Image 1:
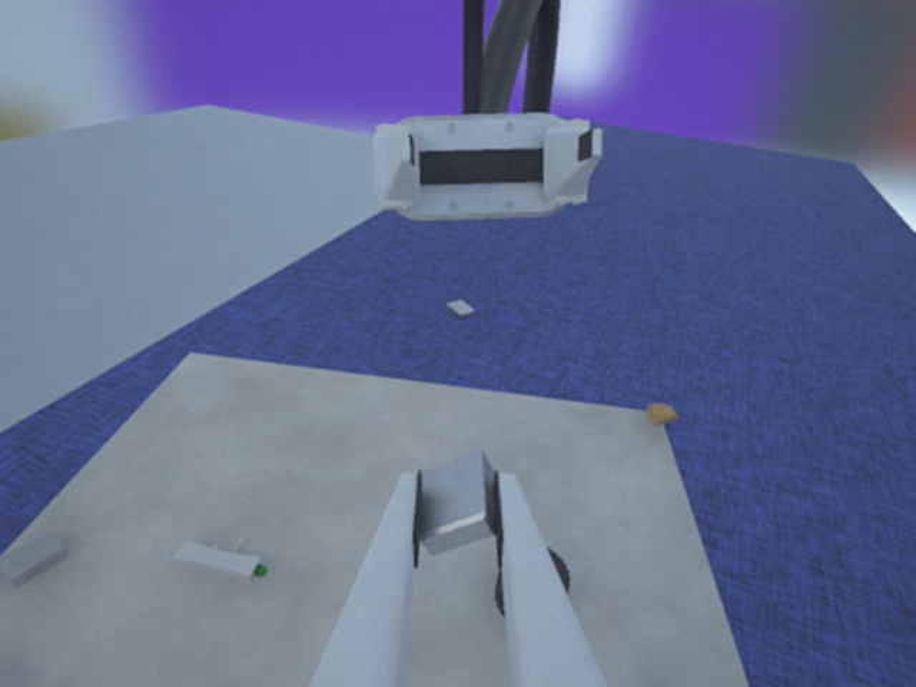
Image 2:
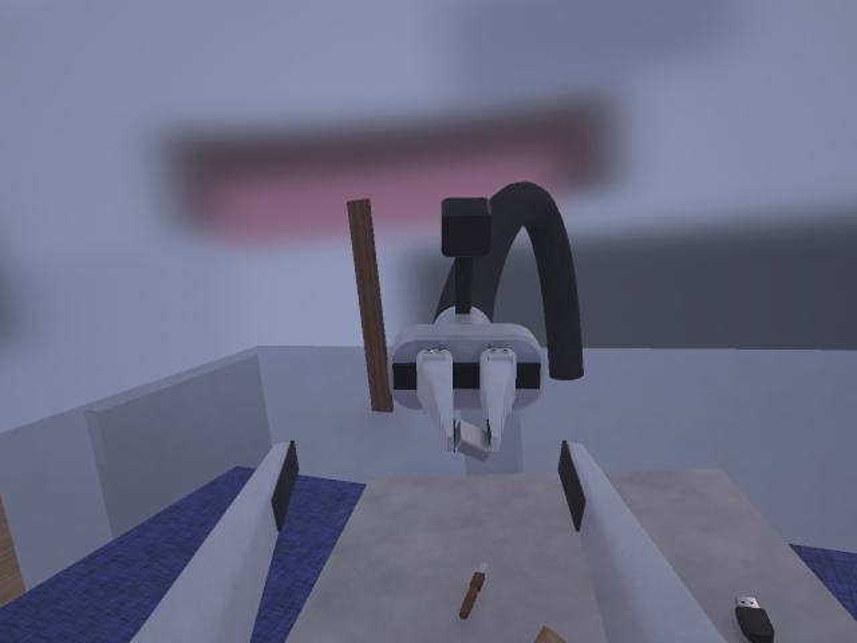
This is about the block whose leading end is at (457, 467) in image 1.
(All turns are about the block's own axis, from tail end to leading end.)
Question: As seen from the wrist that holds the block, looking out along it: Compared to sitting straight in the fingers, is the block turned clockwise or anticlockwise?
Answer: Anticlockwise
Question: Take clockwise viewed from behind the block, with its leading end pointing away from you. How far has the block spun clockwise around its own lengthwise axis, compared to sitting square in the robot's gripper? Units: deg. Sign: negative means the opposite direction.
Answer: -25.5
